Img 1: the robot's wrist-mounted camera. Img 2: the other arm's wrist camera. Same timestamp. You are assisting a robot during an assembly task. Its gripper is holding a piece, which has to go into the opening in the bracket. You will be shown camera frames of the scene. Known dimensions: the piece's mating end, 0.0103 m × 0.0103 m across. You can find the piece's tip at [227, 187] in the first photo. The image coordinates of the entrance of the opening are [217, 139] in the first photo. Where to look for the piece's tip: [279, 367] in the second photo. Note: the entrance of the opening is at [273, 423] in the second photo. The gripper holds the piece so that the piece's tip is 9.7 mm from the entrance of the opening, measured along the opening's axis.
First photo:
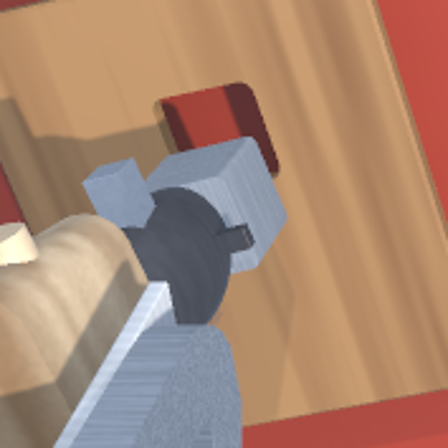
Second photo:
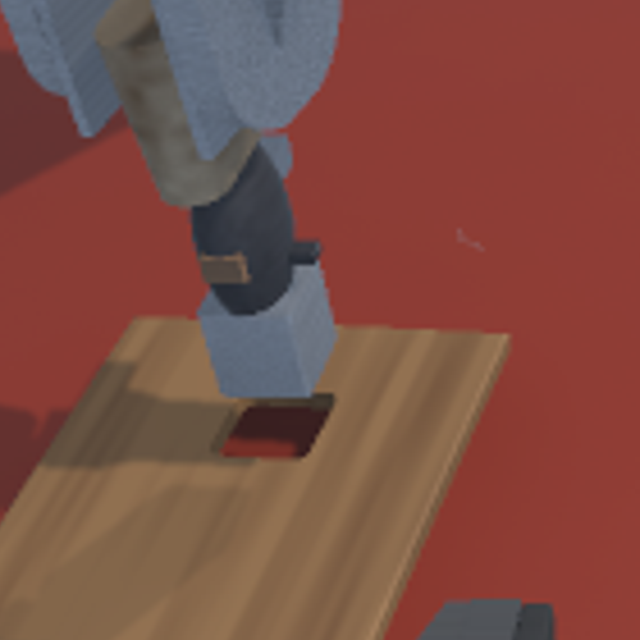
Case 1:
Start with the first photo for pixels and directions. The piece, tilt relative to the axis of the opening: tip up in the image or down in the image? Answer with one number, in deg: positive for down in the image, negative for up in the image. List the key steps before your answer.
Tip at [227, 187]
30 mm back along its center line: [115, 335]
If it were straight, that would be at [111, 323]
The difference has a component of 12.9 px down in the image
At about 10.47 px/mm, that's 12.9 / 10.47 = 1.2 mm
Its back end leans asin(1.2 / 30) = 2° that way, so its tip points up in the image
So: -2

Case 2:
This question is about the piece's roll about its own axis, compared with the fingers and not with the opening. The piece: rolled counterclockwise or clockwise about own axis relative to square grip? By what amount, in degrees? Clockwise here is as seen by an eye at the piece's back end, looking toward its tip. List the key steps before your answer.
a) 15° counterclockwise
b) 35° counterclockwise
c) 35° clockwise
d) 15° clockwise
Across its tip, its midline runs from [209, 146] to [245, 228]
Square in the fingers, that would run from [221, 145] to [233, 229]
So it's rolled about 15° counterclockwise
So: a

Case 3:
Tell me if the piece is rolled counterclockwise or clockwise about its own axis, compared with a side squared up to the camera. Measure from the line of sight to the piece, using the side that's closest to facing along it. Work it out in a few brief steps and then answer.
Across its tip, its midline runs from [209, 146] to [245, 228]
Square to the camera, that would run from [188, 160] to [267, 214]
So it's rolled about 35° clockwise
So: clockwise

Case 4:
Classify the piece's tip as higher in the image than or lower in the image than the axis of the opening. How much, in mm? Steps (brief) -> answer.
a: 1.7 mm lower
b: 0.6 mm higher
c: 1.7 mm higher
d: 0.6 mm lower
Tip at [227, 187], opening at [217, 139]
Gap along the axis ≈ 9.7 mm
Pushed straight in, it lands at [256, 154]
Its miss has a component of 14.4 px down in the image
Scale that way ≈ 8.46 px/mm
Offset = 14.4 / 8.46 = 1.7 mm
So: a
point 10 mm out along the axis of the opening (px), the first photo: [184, 173]
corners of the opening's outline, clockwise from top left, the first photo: [148, 101], [249, 79], [284, 177], [185, 197]
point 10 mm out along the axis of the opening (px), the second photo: [255, 348]
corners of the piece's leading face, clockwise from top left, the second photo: [250, 337], [337, 339], [310, 398], [221, 396]
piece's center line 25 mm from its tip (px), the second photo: [228, 166]
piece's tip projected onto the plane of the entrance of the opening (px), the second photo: [297, 440]

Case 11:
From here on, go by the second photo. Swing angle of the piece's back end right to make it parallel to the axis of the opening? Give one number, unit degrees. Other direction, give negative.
1

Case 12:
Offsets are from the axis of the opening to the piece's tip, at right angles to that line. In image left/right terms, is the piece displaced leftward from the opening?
No
